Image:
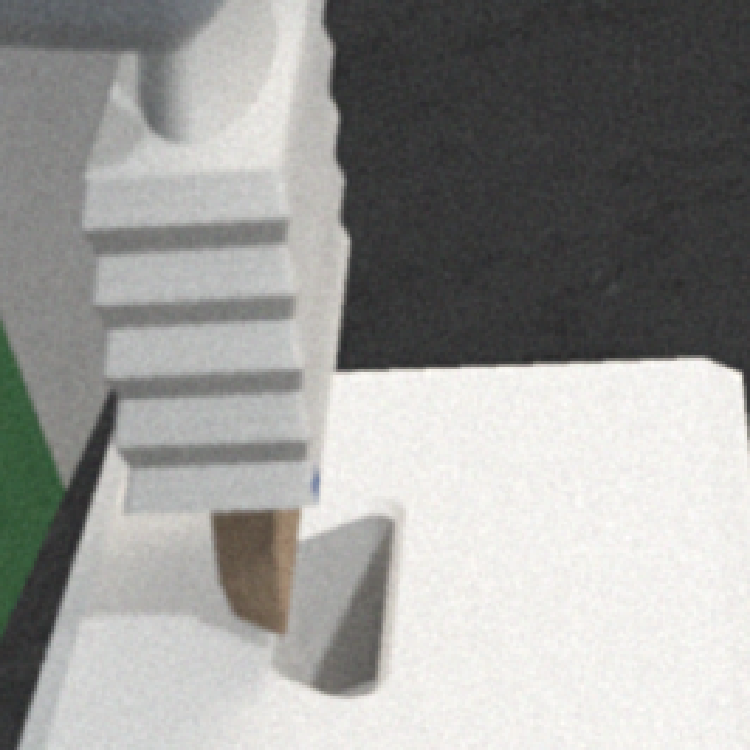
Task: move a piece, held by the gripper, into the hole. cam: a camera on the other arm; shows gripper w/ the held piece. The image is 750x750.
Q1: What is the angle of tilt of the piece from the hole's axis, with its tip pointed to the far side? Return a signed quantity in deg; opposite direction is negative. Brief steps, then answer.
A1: If it were straight, the piece would be seen about 59° from end-on
It's seen about 57° from end-on
Its rear end leans 59 - 57 = 2° to the near side, so its tip points to the far side
Answer: 2
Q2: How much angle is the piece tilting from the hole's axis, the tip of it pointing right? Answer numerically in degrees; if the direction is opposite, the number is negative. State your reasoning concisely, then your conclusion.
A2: Tip at [267, 563]
20 mm back along its center line: [225, 202]
If it were straight, that would be at [228, 196]
The difference has a component of 3.1 px left
At about 21.53 px/mm, that's 3.1 / 21.53 = 0.1 mm
Its rear end leans asin(0.1 / 20) = 0° that way
Answer: 0
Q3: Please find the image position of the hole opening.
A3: [332, 592]
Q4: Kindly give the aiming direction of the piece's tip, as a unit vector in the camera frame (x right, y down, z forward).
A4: [0.11, 0.78, 0.61]
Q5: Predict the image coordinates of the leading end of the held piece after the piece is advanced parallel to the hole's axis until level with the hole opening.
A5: [270, 594]
